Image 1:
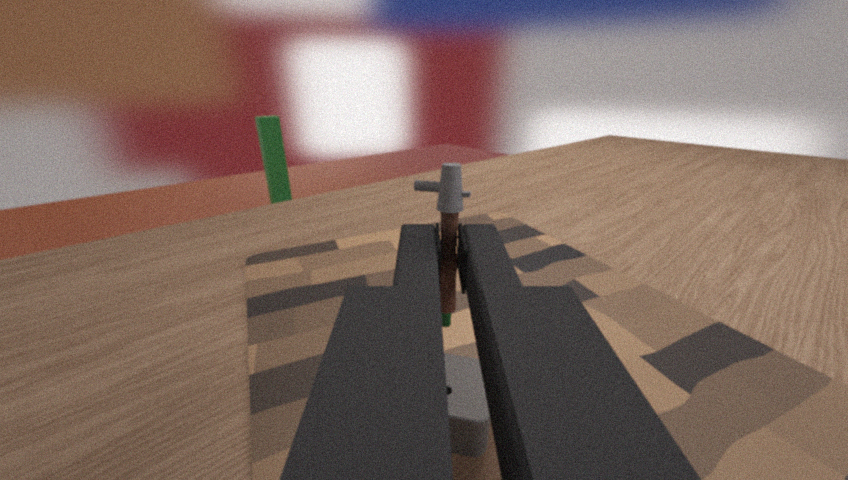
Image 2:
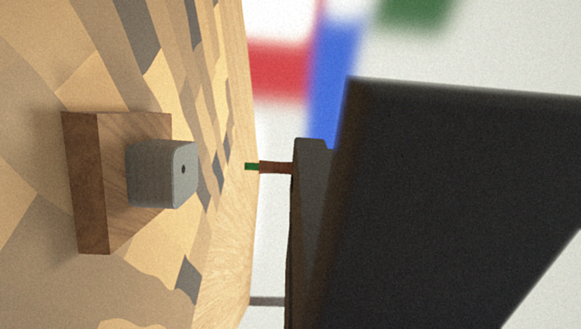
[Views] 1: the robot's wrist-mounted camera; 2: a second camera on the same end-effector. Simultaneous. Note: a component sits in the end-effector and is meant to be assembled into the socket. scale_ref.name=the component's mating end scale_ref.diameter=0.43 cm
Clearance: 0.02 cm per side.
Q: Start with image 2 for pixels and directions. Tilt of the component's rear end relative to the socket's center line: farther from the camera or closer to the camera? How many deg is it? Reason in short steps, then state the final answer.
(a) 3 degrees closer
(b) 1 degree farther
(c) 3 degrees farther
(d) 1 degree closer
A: If it were straight, the component would be seen about 82° from end-on
It's seen about 85° from end-on
Its rear end leans 85 - 82 = 3° farther from the camera, so its leading end points closer to the camera
So: c
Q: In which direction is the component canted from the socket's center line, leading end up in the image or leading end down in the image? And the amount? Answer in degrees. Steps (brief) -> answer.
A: Leading end at (244, 166)
20 mm back along its center line: (281, 167)
If it were straight, that would be at (281, 168)
The difference has a component of 0.7 px up in the image
At about 1.84 px/mm, that's 0.7 / 1.84 = 0.4 mm
Its rear end leans asin(0.4 / 20) = 1° that way, so its leading end points down in the image
So: 1 degree down
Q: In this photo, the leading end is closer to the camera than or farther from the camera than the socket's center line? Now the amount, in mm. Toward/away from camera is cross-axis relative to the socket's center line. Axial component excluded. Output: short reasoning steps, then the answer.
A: Image 2: leading end at (244, 166), socket at (183, 168)
Image 1: leading end at (445, 324), socket at (446, 390)
Let g be the gap along the axis, d the offset away from image 2's camera, and s the offset downward in image 2
s ≈ -3.4 mm
In image 2 it looks 29.5 mm out along the axis: 0.93 g + 0.36 d + 0.01 s = 29.5
In image 1 it looks 24.3 mm out along the axis: 0.68 g + 0.68 d - 0.28 s = 24.3
Solving: g = 30.1 mm, d = 4.2 mm
So: 4.2 mm farther
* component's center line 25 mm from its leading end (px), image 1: (447, 268)
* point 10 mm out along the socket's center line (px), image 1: (447, 372)
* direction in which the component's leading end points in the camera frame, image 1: [-0.01, 0.93, 0.36]
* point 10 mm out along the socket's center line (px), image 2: (203, 170)
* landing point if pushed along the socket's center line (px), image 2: (187, 162)
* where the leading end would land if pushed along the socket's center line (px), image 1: (443, 380)
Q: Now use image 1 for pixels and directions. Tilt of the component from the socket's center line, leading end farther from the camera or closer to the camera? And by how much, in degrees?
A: 3 degrees closer
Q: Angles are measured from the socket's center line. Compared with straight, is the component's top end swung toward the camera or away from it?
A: The top end is swung away from the camera.
